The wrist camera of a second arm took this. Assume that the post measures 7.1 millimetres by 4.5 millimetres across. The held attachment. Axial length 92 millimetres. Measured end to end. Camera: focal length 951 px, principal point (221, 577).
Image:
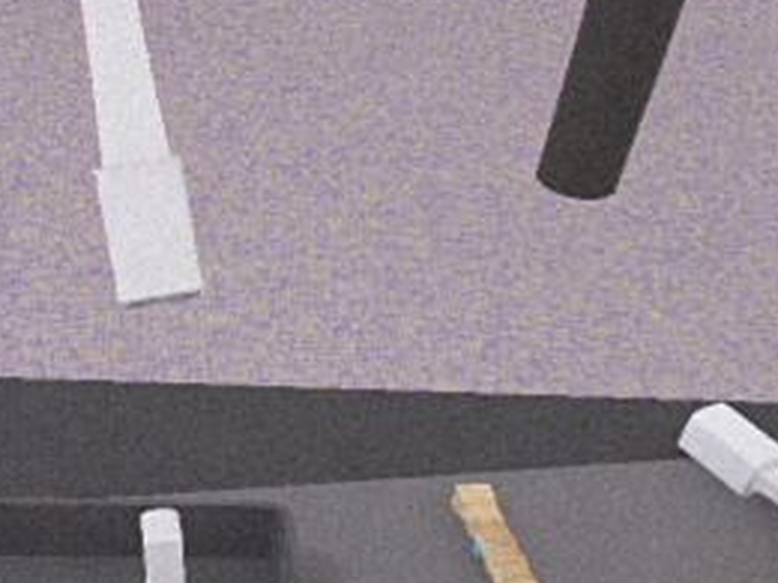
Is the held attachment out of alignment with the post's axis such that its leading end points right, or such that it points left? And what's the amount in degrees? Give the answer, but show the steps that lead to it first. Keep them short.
Leading end at (163, 300)
20 mm back along its center line: (129, 107)
If it were straight, that would be at (151, 100)
The difference has a component of 23.1 px left
At about 9.72 px/mm, that's 23.1 / 9.72 = 2.4 mm
Its rear end leans asin(2.4 / 20) = 7° that way, so its leading end points right
So: 7° right

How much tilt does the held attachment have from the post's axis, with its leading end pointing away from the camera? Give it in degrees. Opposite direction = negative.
-20

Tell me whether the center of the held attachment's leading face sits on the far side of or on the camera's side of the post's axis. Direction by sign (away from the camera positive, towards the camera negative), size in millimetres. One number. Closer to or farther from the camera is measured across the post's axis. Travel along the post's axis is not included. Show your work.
Leading end at (163, 300), post at (160, 519)
Gap along the axis ≈ 26.4 mm
Pushed straight on, it lands at (176, 509)
Its miss has a component of 9.3 px away from the camera
Scale that way ≈ 3.84 px/mm
Offset = 9.3 / 3.84 = 2.4 mm
So: 2.4

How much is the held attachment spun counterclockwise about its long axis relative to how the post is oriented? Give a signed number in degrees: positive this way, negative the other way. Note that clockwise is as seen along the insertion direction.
-5

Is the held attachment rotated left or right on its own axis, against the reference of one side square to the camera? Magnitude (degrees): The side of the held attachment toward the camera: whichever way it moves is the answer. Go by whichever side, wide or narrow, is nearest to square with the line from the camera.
2° left

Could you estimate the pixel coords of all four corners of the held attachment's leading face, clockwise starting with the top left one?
(119, 304), (202, 289), (203, 296), (129, 309)

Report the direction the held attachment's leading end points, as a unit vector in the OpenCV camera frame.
[0.17, 0.96, 0.23]

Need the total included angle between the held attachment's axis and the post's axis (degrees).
21
